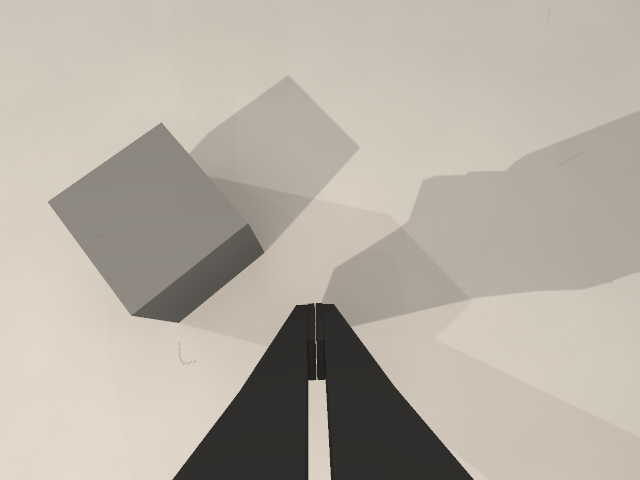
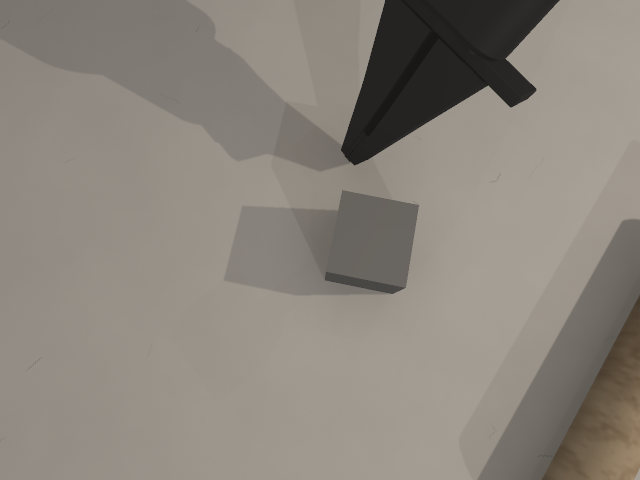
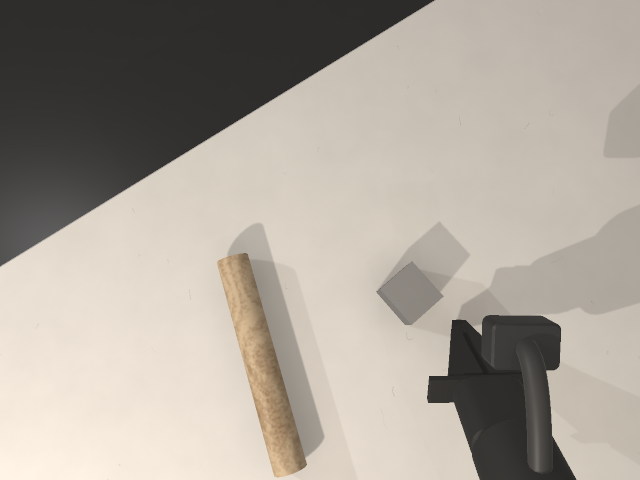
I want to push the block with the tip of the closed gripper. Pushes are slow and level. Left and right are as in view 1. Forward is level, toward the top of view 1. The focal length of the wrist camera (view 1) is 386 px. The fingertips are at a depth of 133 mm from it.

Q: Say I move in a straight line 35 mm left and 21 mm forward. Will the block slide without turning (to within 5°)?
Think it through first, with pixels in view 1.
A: The push goes from (315, 321) to (218, 261).
In view 1, it goes mostly left.
The center of mass is at (170, 230). Projected to the push's height, it's at (181, 238).
The push's line passes through the center of mass.
Pushing left, through the center of mass, slides it with almost no turn.
Answer: Yes.
